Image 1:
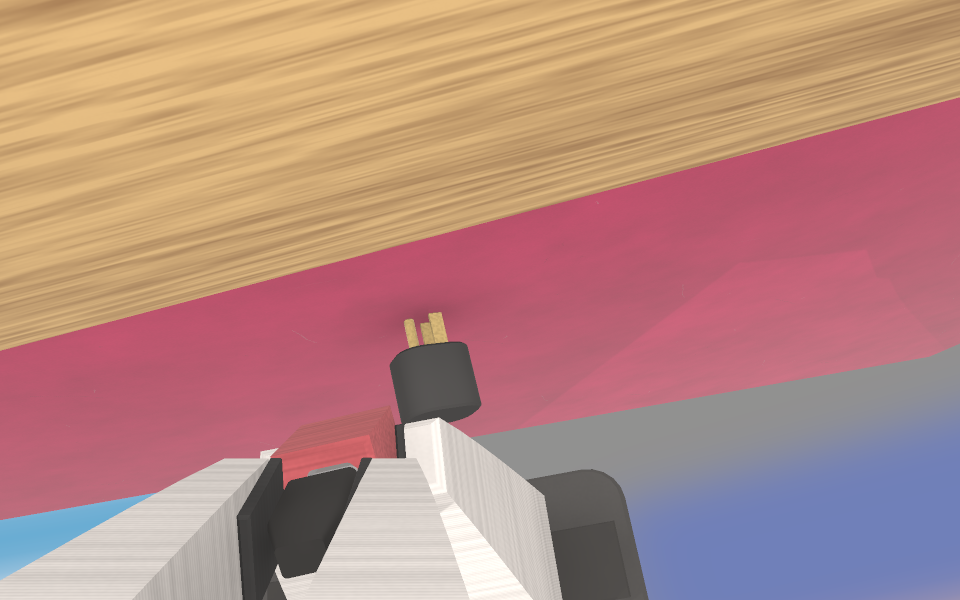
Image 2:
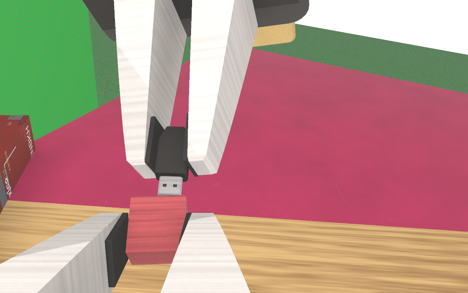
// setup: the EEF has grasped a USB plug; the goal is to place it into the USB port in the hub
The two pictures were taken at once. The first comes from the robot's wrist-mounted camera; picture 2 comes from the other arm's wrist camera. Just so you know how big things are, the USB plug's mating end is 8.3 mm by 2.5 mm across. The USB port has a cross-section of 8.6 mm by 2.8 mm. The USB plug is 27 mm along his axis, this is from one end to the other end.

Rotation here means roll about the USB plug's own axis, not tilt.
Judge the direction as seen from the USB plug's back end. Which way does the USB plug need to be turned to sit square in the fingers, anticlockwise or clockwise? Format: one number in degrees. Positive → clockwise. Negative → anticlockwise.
14
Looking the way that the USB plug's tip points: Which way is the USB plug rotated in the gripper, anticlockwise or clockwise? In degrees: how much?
14 deg anticlockwise
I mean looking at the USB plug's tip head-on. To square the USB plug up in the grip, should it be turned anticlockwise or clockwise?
Anticlockwise
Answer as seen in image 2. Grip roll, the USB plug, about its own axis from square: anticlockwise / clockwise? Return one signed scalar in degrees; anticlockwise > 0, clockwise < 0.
-14
